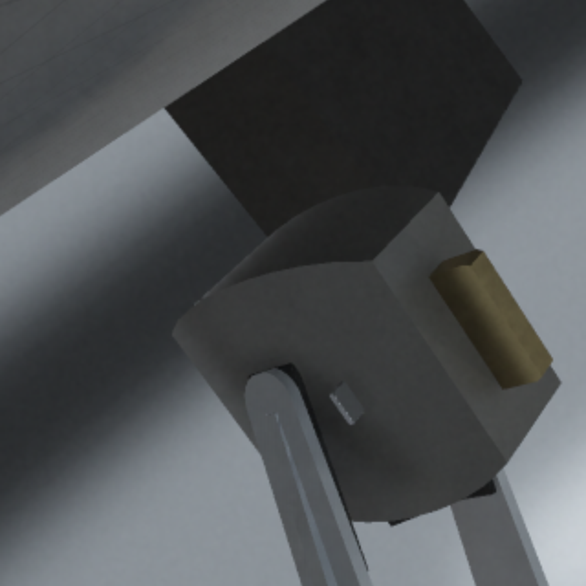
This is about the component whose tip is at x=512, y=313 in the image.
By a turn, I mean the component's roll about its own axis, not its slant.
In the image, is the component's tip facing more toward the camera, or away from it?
Toward
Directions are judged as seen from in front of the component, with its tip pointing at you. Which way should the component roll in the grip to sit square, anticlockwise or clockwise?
Clockwise
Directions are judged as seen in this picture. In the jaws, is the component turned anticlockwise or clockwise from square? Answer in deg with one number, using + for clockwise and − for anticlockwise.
-20
